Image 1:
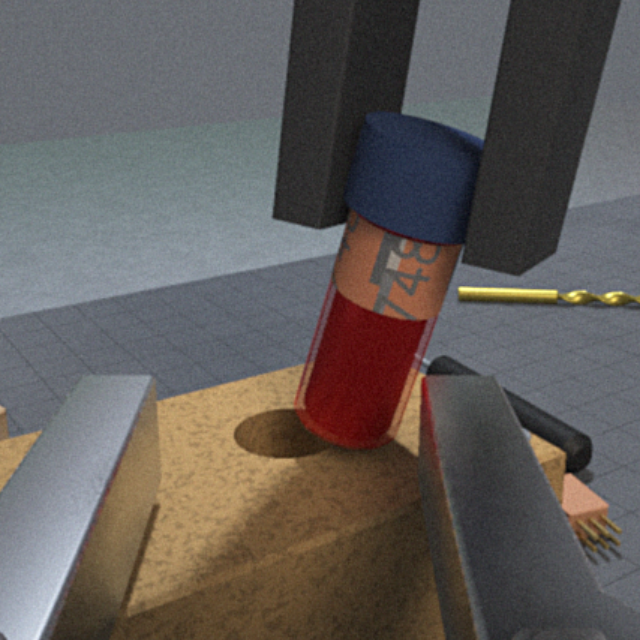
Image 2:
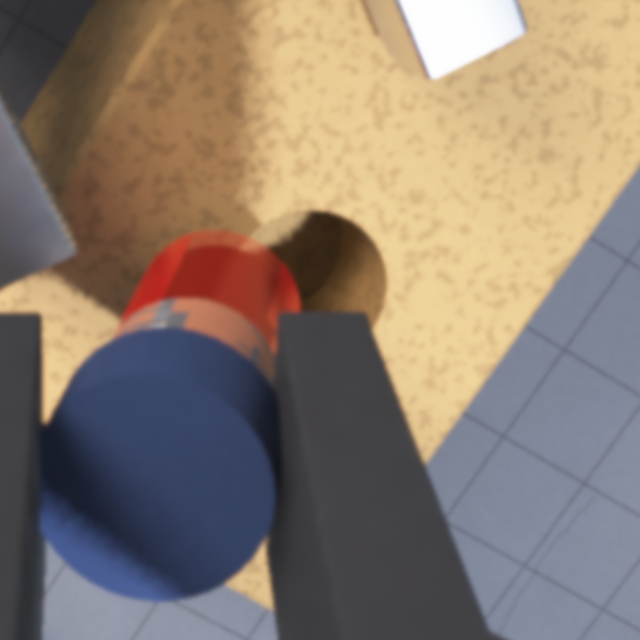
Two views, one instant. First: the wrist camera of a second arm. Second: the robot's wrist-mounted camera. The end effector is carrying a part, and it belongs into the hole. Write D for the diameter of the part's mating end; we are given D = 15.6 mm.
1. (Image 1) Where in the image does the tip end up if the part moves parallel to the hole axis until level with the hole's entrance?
(344, 443)
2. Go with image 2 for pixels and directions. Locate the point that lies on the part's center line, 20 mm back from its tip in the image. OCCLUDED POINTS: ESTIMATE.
(191, 379)
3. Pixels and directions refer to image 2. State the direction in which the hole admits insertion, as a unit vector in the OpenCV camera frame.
[-0.12, -0.36, 0.93]
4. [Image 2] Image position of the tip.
(219, 305)
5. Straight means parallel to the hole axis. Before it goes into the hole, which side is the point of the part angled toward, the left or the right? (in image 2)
It's angled toward the right.
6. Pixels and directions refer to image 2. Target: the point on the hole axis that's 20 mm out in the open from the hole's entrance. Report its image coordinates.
(355, 354)
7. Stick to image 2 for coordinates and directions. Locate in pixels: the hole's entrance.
(306, 290)
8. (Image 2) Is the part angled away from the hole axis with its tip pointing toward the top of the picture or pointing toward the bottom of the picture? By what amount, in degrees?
2° up
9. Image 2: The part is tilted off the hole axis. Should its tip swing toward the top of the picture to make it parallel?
no
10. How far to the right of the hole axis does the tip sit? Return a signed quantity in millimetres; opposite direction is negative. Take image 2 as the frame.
-9
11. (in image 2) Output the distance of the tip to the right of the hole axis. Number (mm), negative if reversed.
-9
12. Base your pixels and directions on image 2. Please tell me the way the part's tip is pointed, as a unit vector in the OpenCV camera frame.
[0.17, -0.39, 0.90]
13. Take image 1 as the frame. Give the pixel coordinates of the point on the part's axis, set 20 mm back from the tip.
(383, 299)
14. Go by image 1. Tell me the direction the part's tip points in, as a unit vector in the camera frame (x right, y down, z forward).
[-0.26, 0.89, 0.37]
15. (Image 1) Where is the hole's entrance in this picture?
(287, 432)
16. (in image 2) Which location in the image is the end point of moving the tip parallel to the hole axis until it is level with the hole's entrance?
(212, 294)
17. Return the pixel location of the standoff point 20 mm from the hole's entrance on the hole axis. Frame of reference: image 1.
(284, 306)
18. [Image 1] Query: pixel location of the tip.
(344, 420)
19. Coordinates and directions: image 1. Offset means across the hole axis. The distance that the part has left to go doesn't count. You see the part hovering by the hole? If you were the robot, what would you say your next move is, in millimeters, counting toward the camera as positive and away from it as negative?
-4 mm
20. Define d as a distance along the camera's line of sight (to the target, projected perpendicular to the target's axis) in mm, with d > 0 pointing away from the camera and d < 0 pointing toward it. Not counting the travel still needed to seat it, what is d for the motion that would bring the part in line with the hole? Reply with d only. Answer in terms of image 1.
4
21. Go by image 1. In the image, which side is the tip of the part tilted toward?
Left
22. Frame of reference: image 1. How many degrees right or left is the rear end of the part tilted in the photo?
16° right.
